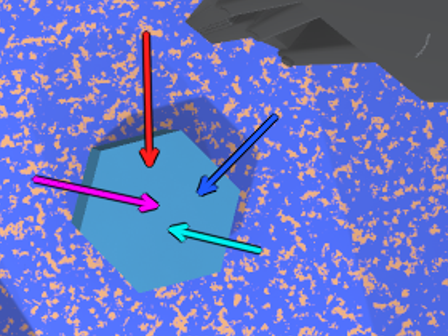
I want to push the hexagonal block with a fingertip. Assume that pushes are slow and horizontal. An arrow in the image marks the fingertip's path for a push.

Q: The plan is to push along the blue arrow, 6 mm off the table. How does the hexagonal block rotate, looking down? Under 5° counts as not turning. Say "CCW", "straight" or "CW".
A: CW
